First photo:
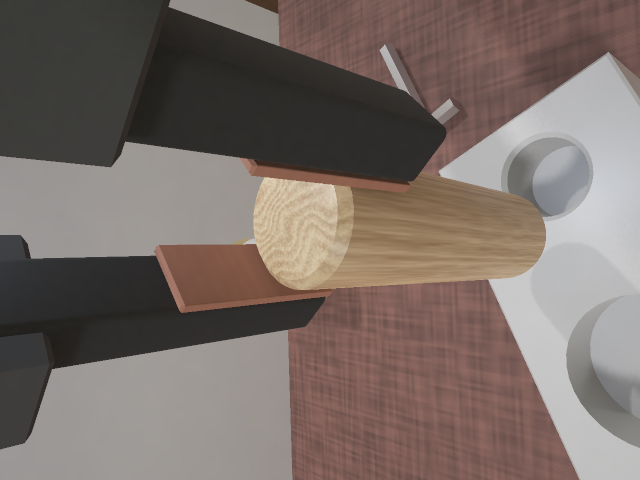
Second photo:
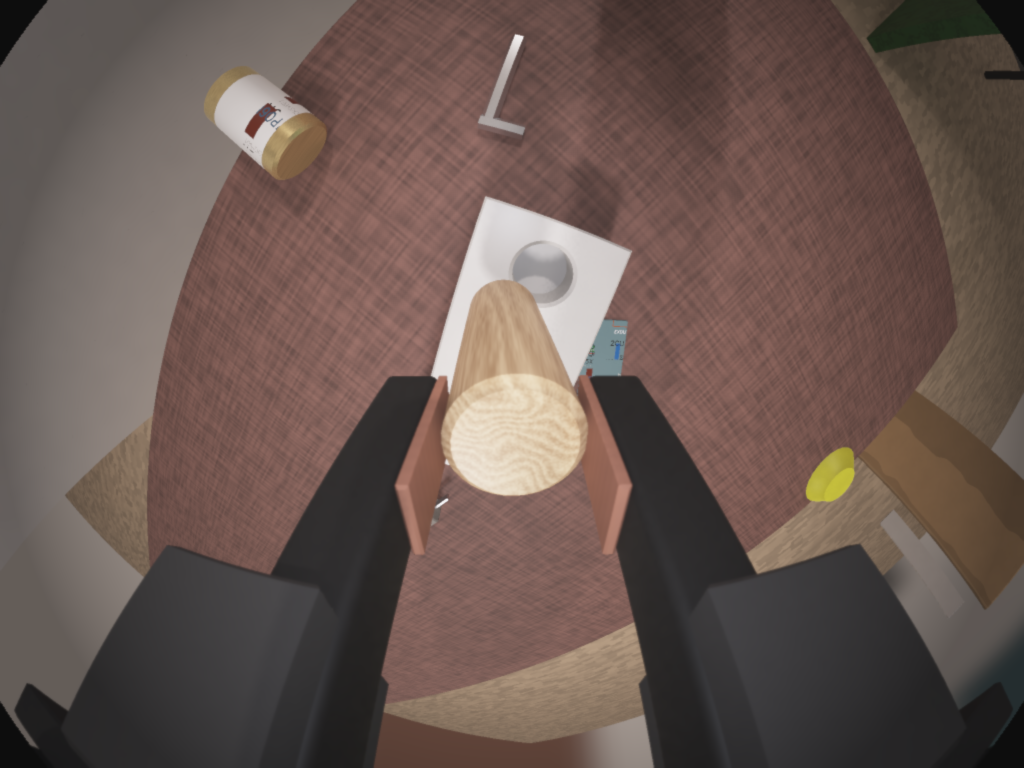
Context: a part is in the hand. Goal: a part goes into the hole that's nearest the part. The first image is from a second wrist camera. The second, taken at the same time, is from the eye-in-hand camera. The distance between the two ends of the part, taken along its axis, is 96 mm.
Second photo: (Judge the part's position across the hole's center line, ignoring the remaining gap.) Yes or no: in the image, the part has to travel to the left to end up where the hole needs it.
No
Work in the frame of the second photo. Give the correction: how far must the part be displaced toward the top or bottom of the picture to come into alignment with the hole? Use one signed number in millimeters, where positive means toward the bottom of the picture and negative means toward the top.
-12.4 mm
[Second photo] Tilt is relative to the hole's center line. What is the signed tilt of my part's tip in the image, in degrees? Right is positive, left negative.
-3°
